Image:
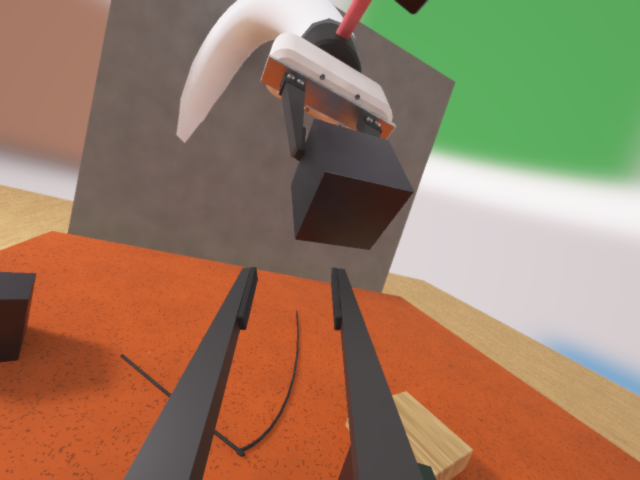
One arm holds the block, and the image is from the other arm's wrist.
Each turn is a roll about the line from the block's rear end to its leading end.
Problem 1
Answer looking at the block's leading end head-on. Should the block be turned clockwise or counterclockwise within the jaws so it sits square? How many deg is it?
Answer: 8° clockwise

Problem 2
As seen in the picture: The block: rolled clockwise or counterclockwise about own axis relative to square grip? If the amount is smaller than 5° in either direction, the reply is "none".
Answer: counterclockwise
